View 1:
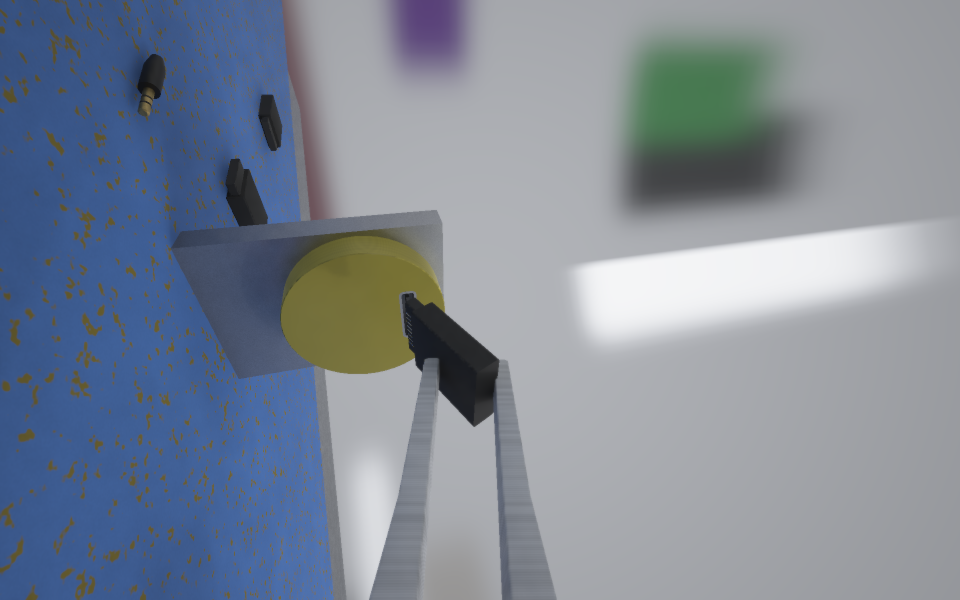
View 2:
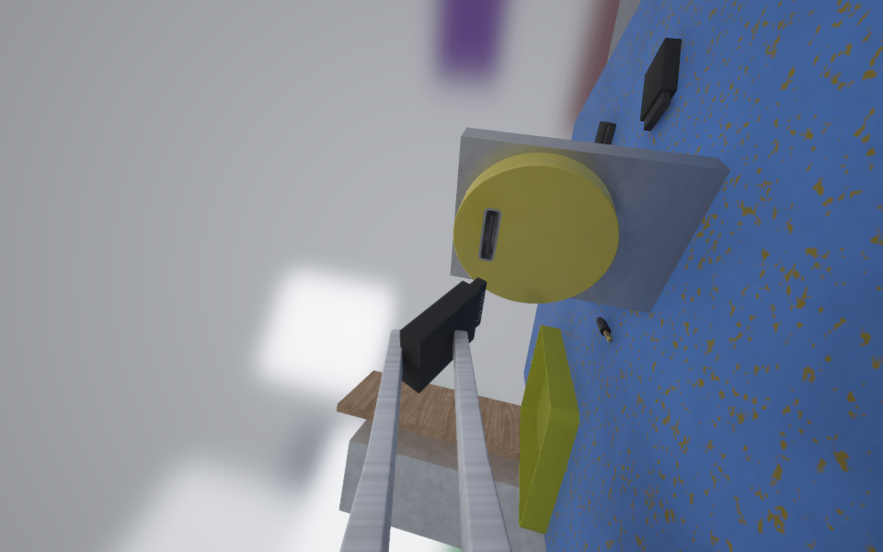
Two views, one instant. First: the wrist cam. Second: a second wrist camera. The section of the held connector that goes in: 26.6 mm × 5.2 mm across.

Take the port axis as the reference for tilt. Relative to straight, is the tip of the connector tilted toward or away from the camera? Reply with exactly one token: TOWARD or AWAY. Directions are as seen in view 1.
TOWARD

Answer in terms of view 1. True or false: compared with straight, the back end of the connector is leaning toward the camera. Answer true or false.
false

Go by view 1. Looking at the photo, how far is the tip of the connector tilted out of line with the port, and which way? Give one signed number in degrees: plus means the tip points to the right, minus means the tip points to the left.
-24.8°

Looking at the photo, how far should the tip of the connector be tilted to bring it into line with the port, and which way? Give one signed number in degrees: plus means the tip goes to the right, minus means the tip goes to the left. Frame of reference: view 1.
24.8°

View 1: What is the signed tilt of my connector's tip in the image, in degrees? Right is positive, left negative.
-24.8°

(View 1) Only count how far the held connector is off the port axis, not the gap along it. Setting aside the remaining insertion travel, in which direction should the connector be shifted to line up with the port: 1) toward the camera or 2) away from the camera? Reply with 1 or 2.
2

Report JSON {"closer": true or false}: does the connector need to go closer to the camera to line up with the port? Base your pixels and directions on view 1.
{"closer": false}

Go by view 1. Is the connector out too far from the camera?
No
